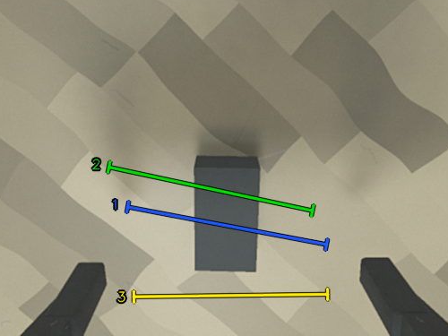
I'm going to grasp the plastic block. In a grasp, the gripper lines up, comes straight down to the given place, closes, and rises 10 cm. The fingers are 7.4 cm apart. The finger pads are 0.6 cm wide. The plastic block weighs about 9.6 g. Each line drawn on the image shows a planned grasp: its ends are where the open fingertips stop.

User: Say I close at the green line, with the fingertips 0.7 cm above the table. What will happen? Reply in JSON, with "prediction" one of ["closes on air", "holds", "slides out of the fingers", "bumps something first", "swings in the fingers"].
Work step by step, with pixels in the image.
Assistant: Open fingertips: (108, 167) and (312, 210)
Way in: clear.
The fingers overlap it by 0.5 cm from their tips.
Width at the pads: 2.4 cm
Once gripped, the pads press on it about 15° from head-on.
Weight: about 9.6 g
Center of mass: (226, 213), 0.9 cm horizontally from the middle of where it's gripped
The pads can hold that.
Answer: {"prediction": "holds"}
